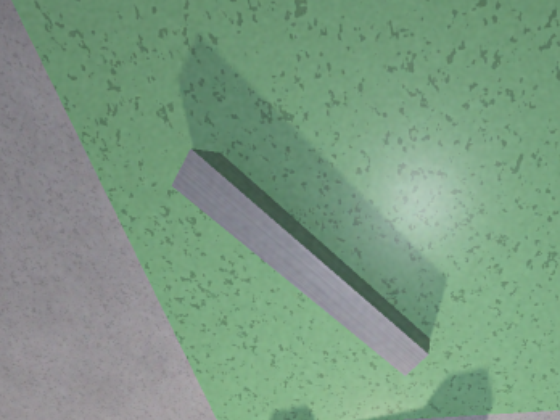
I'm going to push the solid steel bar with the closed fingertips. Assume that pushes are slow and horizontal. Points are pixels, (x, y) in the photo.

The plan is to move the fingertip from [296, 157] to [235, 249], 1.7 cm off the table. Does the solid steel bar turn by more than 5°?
Yes
